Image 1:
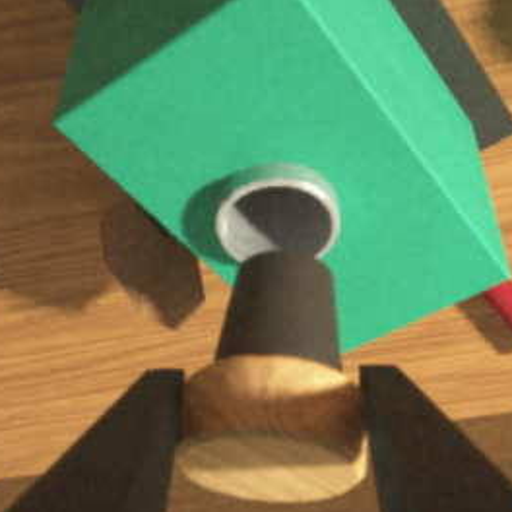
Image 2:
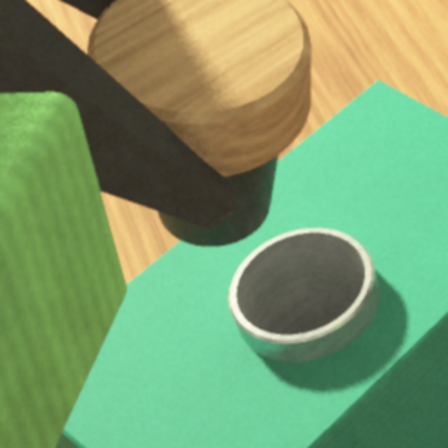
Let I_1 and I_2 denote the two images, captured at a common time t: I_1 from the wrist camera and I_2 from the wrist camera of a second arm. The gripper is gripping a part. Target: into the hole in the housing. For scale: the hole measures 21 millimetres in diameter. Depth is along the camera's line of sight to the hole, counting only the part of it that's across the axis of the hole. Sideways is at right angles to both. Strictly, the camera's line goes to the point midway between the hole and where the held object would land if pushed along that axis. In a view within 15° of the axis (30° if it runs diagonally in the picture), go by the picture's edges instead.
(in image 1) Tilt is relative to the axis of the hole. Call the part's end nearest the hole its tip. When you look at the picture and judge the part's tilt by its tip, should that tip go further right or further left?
The tip should go further left.

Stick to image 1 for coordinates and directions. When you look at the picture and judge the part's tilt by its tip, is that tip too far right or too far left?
The tip is too far right.

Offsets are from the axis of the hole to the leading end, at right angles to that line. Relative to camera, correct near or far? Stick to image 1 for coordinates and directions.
Far

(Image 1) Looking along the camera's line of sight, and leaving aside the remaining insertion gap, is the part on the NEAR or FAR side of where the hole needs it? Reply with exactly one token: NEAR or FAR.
NEAR

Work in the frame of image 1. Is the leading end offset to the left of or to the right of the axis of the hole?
right

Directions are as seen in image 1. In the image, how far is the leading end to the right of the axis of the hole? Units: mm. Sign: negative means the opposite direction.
1

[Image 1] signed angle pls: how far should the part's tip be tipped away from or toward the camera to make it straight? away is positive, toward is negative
+12.0°

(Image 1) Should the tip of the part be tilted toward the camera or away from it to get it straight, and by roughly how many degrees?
Away from the camera, 12.0°
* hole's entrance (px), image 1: [277, 228]
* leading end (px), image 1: [285, 277]
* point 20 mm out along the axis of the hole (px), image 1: [279, 305]
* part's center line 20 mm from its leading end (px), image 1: [276, 384]
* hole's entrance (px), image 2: [300, 282]
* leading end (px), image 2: [214, 203]
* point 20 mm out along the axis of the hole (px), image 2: [270, 200]
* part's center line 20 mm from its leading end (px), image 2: [206, 113]
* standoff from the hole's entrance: 21 mm
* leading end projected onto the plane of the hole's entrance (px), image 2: [250, 290]
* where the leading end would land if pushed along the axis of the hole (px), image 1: [283, 196]
